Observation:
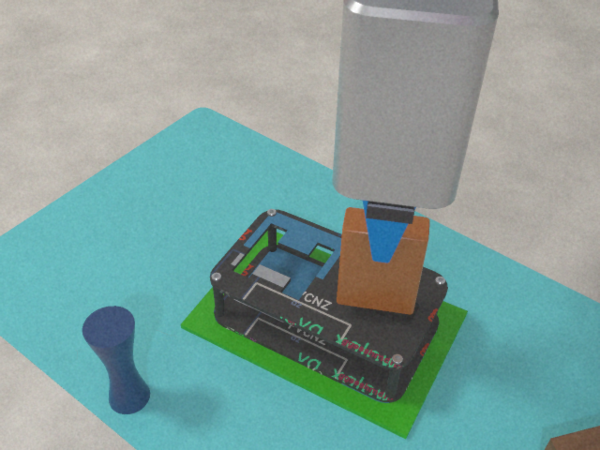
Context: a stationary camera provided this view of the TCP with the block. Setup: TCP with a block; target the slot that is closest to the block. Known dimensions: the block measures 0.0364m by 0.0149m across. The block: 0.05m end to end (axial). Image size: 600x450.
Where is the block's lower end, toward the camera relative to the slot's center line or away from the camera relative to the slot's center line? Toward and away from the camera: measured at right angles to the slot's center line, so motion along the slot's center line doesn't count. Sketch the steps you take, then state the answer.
Leading end at (375,297), slot at (379,300)
Gap along the axis ≈ 9.6 mm
Pushed straight in, it lands at (374,310)
Its miss has a component of 10.6 px toward the camera
Scale that way ≈ 1.59 px/mm
Offset = 10.6 / 1.59 = 6.7 mm
Final answer: Toward

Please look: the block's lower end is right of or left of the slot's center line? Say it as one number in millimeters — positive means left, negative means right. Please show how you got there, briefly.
Leading end at (375,297), slot at (379,300)
Gap along the axis ≈ 9.6 mm
Pushed straight in, it lands at (374,310)
Its miss has a component of 3.8 px left
Scale that way ≈ 2.06 px/mm
Offset = 3.8 / 2.06 = 1.8 mm
Final answer: 1.8

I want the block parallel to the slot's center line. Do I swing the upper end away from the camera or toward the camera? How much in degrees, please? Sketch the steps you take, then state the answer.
If it were straight, the block would be seen about 40° from end-on
It's seen about 40° from end-on
Its upper end leans 40 - 40 = 0°
Final answer: 0°

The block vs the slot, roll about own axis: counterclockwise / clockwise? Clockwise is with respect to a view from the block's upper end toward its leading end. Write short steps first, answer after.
Across its leading end, its midline runs from (338,292) to (414,303)
Matched to the slot, that would run from (341,283) to (411,312)
So it's rolled about 19° counterclockwise
Final answer: Counterclockwise

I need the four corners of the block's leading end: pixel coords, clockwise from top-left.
(340,280), (415,291), (413,315), (335,304)

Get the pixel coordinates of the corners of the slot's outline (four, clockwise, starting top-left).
(352,275), (421,304), (408,327), (337,296)

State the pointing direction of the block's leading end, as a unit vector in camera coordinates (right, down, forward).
[-0.01, 0.71, 0.70]

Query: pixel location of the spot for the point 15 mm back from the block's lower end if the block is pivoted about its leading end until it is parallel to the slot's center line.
(378,277)

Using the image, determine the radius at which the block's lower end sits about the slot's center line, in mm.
6.9
